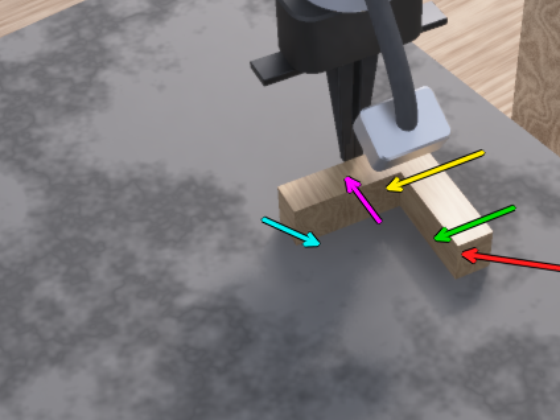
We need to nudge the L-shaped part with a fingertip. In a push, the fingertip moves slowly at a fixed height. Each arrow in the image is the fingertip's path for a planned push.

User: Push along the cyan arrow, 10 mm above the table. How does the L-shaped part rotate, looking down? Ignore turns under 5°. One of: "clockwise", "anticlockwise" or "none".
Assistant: anticlockwise
